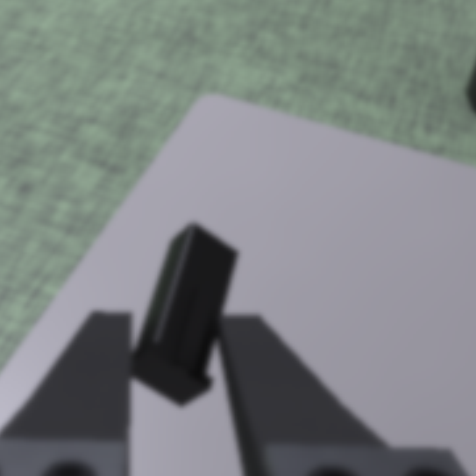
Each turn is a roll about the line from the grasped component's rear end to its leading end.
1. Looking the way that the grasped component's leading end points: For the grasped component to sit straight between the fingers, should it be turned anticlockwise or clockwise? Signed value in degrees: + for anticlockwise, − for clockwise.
32

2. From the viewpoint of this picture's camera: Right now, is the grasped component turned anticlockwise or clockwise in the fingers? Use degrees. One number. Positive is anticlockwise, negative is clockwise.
-32
